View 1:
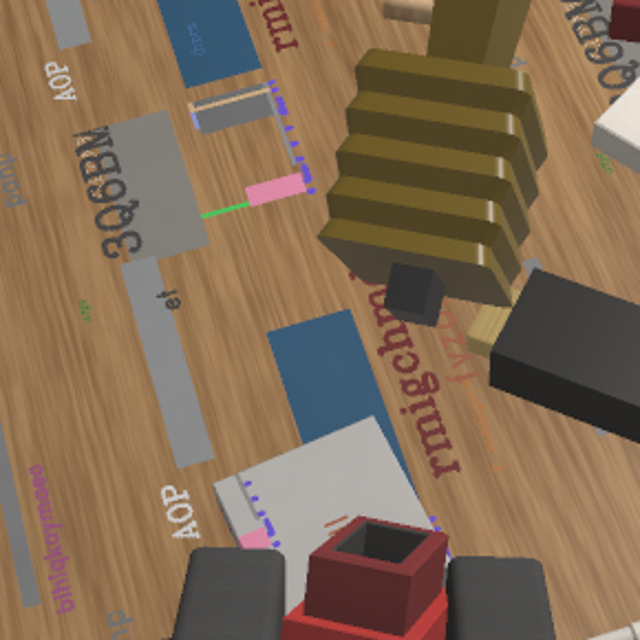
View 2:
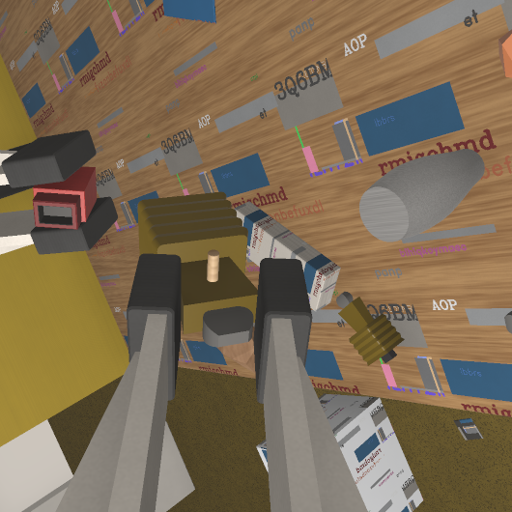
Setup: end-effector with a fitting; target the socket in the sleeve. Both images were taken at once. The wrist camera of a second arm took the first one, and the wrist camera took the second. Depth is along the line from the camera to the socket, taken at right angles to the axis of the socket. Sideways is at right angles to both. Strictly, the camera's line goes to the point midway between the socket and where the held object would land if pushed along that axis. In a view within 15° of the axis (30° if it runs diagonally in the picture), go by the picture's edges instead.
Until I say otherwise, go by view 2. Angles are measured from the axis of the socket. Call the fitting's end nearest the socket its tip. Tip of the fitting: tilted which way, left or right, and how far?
16.8° to the left
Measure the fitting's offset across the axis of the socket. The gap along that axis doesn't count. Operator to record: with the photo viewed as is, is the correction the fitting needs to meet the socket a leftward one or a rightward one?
Leftward
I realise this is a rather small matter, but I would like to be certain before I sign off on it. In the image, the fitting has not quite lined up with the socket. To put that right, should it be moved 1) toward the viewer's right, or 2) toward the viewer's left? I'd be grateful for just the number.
2
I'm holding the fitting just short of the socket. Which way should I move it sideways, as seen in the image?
Left.
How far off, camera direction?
23.3 mm too close to the camera.
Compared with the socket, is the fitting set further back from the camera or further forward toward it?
Further forward
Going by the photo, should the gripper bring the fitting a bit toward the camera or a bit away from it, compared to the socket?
A bit away from the camera, 23.3 mm.
